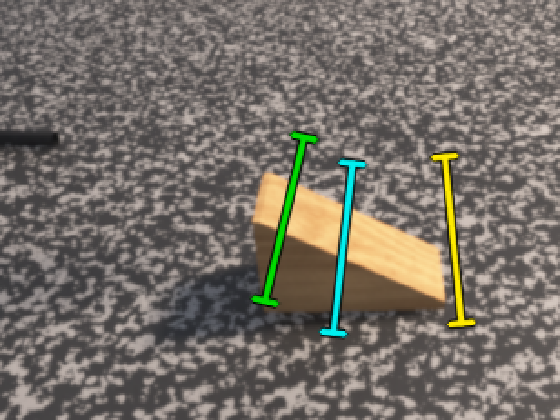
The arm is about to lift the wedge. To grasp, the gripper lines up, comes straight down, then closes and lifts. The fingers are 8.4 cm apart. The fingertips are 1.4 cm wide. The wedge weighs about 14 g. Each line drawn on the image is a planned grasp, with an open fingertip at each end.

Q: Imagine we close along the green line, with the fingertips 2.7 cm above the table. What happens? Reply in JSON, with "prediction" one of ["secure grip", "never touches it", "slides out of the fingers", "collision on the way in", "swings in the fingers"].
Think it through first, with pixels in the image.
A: Open fingertips: (265, 301) and (304, 137)
Way in: clear.
The fingers overlap it by 0.4 cm from their tips.
Width at the pads: 2.5 cm
Once gripped, the pads press on it head-on.
Weight: about 14 g
Center of mass: (329, 254), 1.4 cm horizontally from the middle of where it's gripped
The pads can hold that.
Answer: {"prediction": "secure grip"}
